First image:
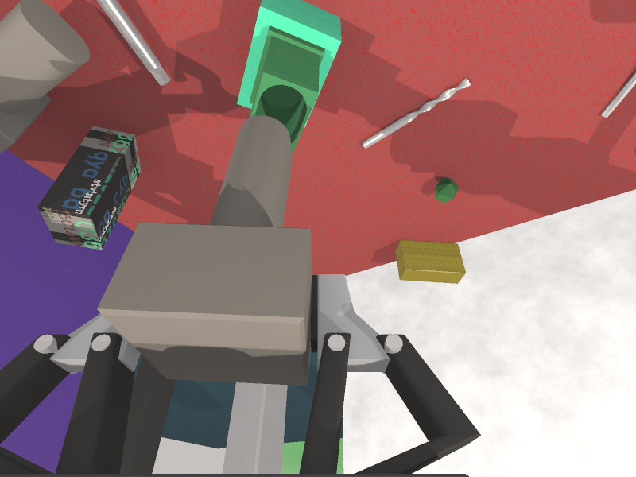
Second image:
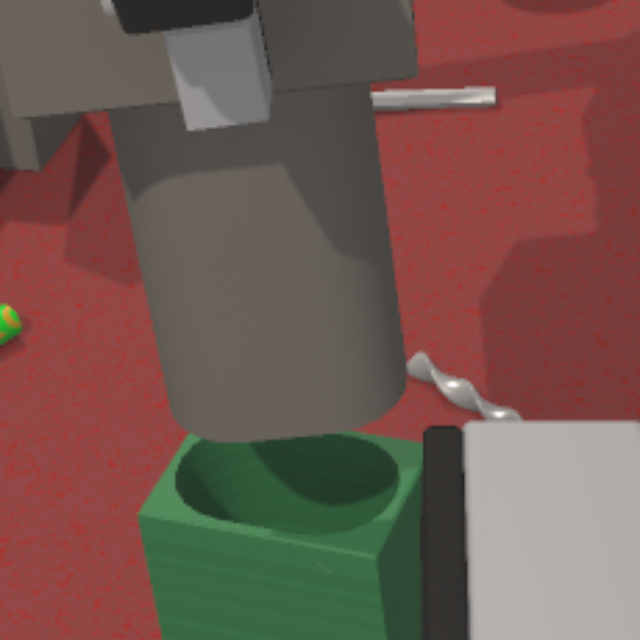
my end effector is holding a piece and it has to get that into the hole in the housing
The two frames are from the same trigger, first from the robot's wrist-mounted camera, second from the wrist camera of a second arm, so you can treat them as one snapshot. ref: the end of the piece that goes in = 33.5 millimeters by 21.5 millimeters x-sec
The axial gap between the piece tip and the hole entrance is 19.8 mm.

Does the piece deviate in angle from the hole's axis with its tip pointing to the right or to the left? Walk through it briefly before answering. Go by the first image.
Tip at (266, 150)
50 mm back along its center line: (246, 239)
If it were straight, that would be at (251, 240)
The difference has a component of 4.7 px to the left
At about 2.94 px/mm, that's 4.7 / 2.94 = 1.6 mm
Its rear end leans asin(1.6 / 50) = 2° that way, so its tip points to the right
=> right
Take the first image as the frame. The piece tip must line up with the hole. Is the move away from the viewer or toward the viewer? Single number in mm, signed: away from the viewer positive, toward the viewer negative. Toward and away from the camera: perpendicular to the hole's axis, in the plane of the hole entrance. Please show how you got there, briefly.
The first image: tip at (266, 150), hole at (278, 118)
The second image: tip at (288, 386), hole at (286, 477)
Let g be the gap along the axis, d the offset away from the first image's camera, and s the offset to the right in the first image
s ≈ -3.2 mm
In the first image it looks 13.7 mm out along the axis: 0.56 g + 0.83 d + 0.01 s = 13.7
In the second image it looks 12.4 mm out along the axis: 0.76 g - 0.22 d + 0.62 s = 12.4
Solving: g = 19.8 mm, d = 3.2 mm
=> -3.2
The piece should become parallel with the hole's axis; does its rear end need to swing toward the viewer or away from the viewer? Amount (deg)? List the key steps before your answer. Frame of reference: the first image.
Tip at (266, 150)
50 mm back along its center line: (246, 239)
If it were straight, that would be at (251, 240)
The difference has a component of 0.5 px toward the viewer
At about 1.74 px/mm, that's 0.5 / 1.74 = 0.3 mm
Its rear end leans asin(0.3 / 50) = 0° that way
=> 0°
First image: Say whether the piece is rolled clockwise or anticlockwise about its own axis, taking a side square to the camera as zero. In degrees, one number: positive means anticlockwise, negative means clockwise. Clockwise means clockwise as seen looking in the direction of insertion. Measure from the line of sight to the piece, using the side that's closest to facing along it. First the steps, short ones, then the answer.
Across its tip, its midline runs from (242, 149) to (291, 150)
Square to the camera, that would run from (241, 143) to (290, 156)
So it's rolled about 16° anticlockwise
=> 16
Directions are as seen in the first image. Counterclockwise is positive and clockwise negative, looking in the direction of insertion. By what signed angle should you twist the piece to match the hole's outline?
-22°
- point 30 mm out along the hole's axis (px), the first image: (272, 160)
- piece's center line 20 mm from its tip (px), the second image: (268, 273)
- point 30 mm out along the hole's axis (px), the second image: (261, 312)
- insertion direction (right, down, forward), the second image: [0.10, 0.82, 0.56]
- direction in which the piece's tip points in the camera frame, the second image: [0.11, 0.81, 0.58]
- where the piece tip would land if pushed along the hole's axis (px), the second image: (303, 493)
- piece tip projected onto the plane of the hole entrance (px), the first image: (271, 123)
